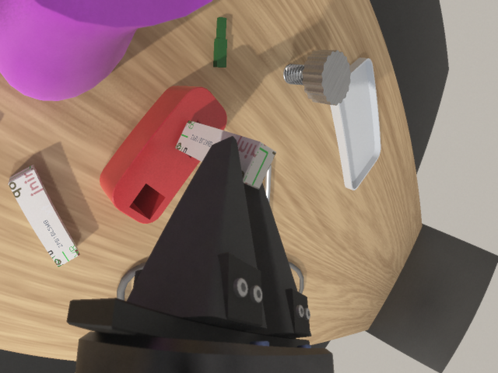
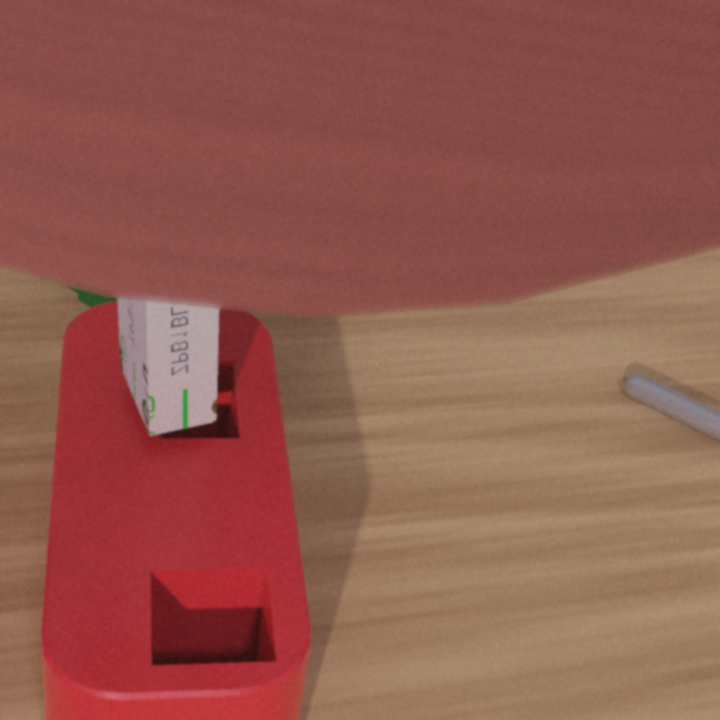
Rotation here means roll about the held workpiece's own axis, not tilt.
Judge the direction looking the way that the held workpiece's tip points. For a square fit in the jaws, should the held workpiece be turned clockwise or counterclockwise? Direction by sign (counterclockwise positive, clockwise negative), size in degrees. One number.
-15
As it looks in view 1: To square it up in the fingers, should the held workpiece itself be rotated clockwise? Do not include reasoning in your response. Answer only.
Yes
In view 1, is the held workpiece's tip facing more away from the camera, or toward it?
Away
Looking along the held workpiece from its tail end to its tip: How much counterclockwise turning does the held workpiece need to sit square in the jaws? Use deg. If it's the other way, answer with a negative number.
-15
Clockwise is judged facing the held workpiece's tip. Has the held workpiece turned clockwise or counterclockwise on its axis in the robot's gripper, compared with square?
Clockwise
